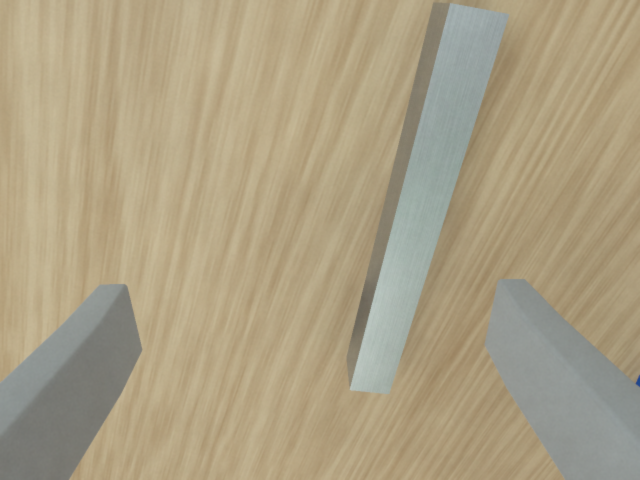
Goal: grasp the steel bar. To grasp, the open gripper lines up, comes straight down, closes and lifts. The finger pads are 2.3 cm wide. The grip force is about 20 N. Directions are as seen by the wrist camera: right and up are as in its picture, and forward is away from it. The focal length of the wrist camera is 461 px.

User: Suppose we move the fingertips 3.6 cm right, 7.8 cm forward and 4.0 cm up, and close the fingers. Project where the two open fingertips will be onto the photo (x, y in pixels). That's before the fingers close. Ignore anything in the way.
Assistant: [289, 197] and [507, 194]

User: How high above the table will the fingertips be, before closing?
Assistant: 1.0 cm

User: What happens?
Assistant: It's held firmly, and lifts cleanly.

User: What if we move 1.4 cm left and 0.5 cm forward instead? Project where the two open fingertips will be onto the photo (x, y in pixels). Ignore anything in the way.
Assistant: [91, 316] and [435, 311]

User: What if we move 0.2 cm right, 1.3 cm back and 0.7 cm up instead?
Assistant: [121, 297] and [517, 291]

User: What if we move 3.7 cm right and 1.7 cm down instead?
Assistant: [273, 380] and [627, 375]

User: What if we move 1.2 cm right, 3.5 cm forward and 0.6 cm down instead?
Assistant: [212, 320] and [488, 316]

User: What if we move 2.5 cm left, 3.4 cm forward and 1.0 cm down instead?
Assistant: [103, 330] and [382, 326]

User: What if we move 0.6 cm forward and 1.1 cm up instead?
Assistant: [143, 275] and [483, 271]

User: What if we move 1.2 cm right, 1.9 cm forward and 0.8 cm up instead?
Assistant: [197, 283] and [505, 278]
